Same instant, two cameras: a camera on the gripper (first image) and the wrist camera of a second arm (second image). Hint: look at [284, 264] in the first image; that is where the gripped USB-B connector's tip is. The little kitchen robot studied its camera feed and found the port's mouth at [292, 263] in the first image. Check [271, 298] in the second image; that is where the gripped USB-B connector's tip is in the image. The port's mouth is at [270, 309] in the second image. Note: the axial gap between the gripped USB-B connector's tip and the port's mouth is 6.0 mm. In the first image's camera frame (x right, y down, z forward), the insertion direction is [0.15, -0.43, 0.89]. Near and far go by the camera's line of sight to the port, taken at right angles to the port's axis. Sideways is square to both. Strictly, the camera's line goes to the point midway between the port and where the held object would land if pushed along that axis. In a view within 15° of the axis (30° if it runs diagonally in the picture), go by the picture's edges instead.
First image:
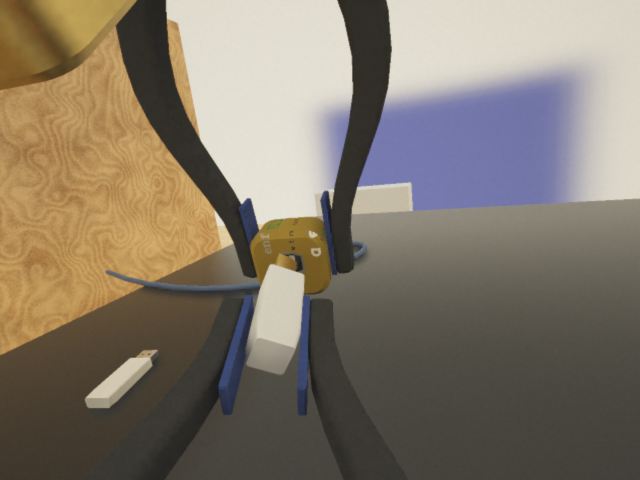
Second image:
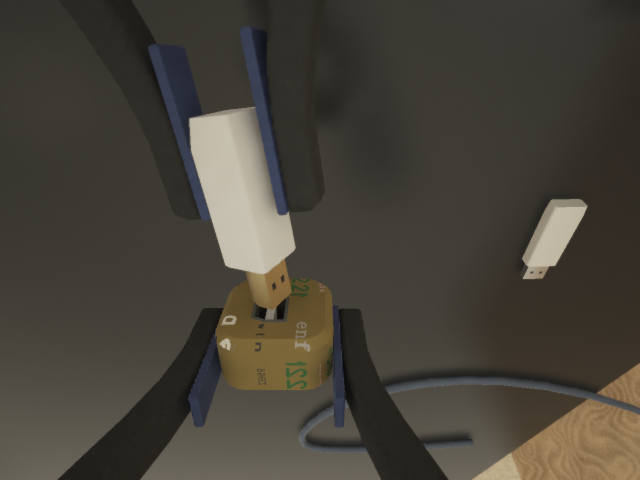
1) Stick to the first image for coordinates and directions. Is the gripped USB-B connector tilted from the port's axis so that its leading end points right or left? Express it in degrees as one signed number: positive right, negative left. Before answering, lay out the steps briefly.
Leading end at [284, 264]
30 mm back along its center line: [276, 317]
If it were straight, that would be at [261, 314]
The difference has a component of 15.2 px right
At about 3.31 px/mm, that's 15.2 / 3.31 = 4.6 mm
Its back end leans asin(4.6 / 30) = 9° that way, so its leading end points left
=> -9
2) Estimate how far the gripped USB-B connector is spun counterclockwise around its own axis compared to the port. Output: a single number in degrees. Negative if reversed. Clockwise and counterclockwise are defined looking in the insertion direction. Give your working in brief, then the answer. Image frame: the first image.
Across its leading end, its midline runs from [275, 261] to [294, 267]
Matched to the port, that would run from [275, 265] to [294, 263]
So it's rolled about 30° clockwise
=> -30
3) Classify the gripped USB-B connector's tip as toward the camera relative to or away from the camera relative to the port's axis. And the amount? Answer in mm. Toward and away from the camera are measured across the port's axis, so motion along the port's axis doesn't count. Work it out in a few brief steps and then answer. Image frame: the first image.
The first image: leading end at [284, 264], port at [292, 263]
The second image: leading end at [271, 298], port at [270, 309]
Let g be the gap along the axis, d the offset away from the first image's camera, and s the offset to the right in the first image
s ≈ -2.5 mm
In the first image it looks 1.5 mm out along the axis: 0.54 g + 0.84 d + 0.01 s = 1.5
In the second image it looks 2.6 mm out along the axis: 0.77 g + 0.48 d + 0.43 s = 2.6
Solving: g = 6.1 mm, d = -2.1 mm
=> toward, 2.1 mm
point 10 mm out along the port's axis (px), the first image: [286, 276]
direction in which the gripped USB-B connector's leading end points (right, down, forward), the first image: [0.00, -0.47, 0.88]
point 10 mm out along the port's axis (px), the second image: [268, 279]
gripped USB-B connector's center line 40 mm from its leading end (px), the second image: [232, 140]
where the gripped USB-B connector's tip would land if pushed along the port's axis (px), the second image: [272, 316]
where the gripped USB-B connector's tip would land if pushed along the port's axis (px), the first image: [288, 257]
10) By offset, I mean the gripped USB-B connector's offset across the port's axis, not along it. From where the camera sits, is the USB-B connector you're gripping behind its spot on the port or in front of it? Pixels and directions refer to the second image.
In front
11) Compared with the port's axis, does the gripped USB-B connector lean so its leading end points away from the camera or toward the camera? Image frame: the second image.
toward
